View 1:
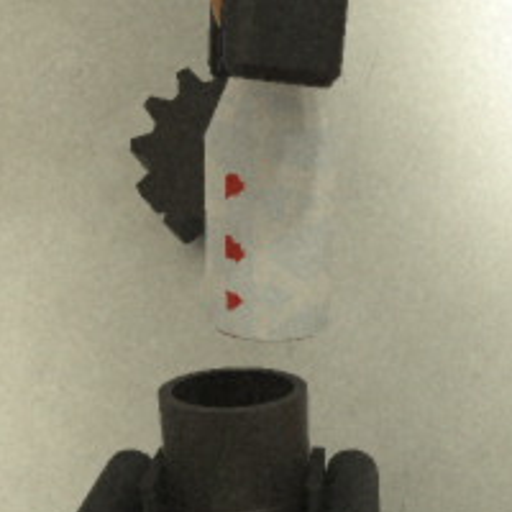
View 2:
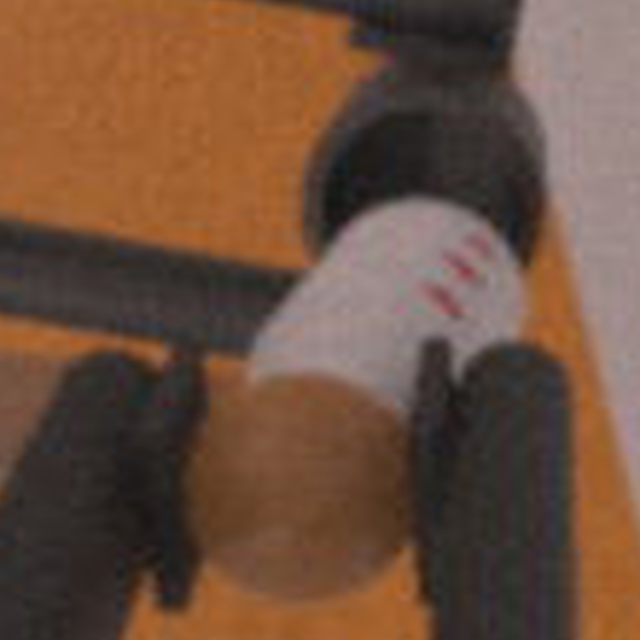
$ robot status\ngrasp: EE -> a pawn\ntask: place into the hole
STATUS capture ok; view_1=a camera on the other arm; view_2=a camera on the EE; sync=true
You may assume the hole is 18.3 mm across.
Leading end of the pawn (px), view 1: [268, 320]
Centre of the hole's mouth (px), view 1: [233, 388]
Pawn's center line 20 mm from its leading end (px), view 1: [270, 180]
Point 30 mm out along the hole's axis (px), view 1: [220, 176]
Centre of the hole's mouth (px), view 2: [422, 210]
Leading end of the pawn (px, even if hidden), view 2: [424, 299]
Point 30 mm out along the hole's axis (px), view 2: [396, 294]
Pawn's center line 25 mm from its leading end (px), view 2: [361, 399]
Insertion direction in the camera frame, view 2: [-0.01, -0.30, 0.95]
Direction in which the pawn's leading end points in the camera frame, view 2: [0.12, -0.34, 0.93]
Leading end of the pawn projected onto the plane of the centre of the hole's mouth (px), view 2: [431, 272]
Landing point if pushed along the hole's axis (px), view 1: [271, 384]
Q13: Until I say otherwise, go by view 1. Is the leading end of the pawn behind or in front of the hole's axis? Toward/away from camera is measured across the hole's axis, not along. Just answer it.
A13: Behind
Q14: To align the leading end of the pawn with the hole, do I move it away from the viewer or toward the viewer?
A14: Toward
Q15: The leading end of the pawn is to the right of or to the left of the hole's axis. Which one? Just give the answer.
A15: Right
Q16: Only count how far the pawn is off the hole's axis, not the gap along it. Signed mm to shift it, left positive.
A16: 5.7 mm
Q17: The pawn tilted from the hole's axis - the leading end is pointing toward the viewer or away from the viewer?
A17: Away
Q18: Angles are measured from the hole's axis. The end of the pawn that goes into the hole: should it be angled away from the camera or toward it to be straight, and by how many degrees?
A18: Toward the camera, 7°
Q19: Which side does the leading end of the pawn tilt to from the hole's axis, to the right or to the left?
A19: Left
